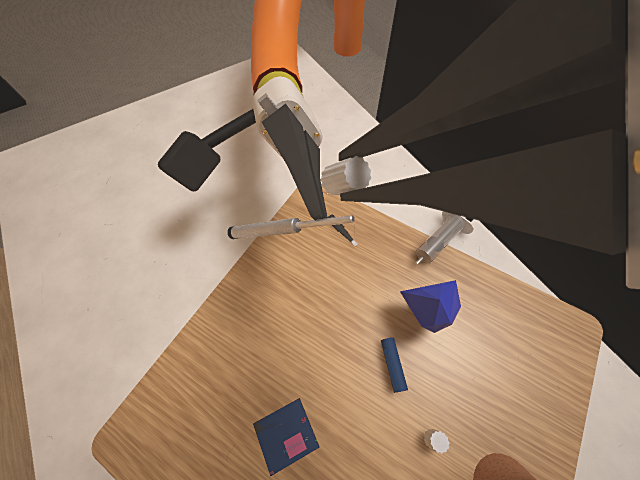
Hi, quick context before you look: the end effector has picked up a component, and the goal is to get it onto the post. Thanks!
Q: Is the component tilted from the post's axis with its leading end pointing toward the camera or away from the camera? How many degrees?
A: 19° away
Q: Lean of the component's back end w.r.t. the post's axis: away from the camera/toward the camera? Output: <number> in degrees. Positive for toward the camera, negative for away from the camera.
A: 19
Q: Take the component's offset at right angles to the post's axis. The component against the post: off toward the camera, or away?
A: toward the camera
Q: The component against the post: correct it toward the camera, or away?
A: away
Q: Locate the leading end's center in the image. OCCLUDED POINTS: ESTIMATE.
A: (333, 180)
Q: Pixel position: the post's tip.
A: (353, 218)
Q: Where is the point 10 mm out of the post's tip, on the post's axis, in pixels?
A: (366, 217)
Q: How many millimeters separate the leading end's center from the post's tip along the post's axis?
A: 3 mm
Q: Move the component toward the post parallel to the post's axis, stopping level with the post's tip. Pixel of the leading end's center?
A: (329, 181)
